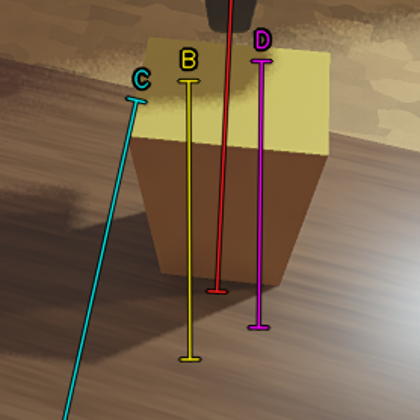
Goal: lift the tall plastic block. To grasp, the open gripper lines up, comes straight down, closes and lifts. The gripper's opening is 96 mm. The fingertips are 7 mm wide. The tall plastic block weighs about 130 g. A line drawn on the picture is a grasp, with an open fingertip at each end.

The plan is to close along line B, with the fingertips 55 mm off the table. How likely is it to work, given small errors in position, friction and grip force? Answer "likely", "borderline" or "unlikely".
likely
